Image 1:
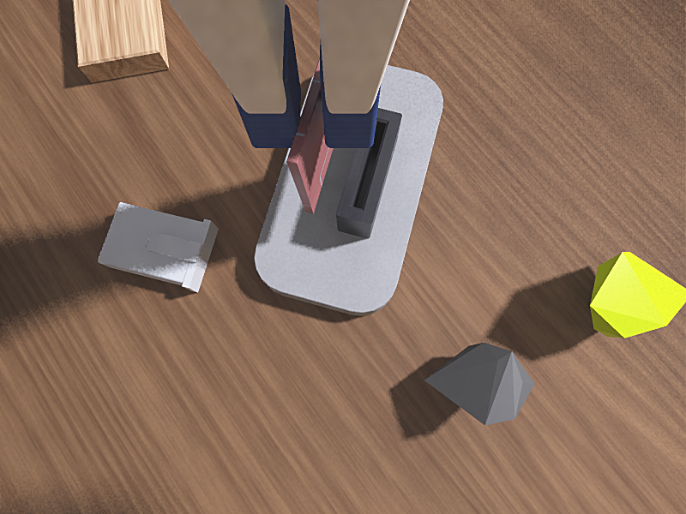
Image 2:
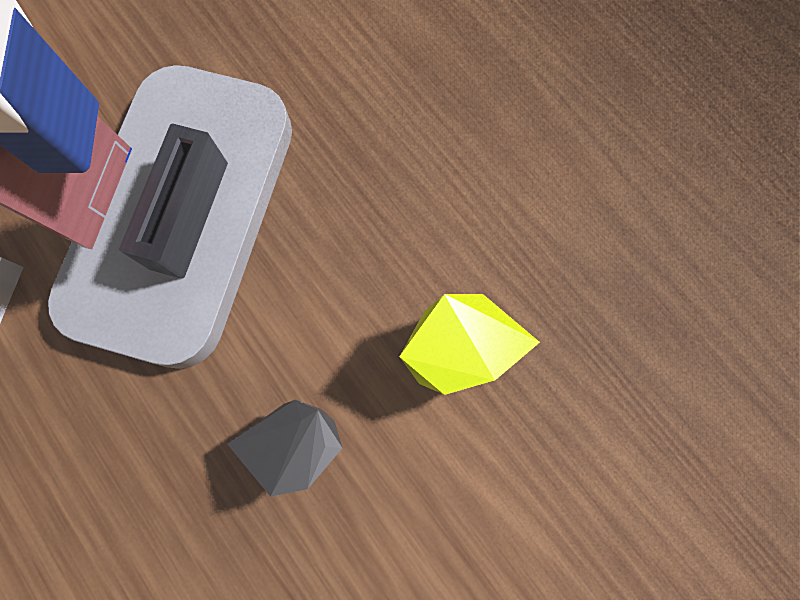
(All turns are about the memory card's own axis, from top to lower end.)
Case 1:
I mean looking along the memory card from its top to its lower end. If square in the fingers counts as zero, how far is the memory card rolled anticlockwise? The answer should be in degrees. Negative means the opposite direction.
-15
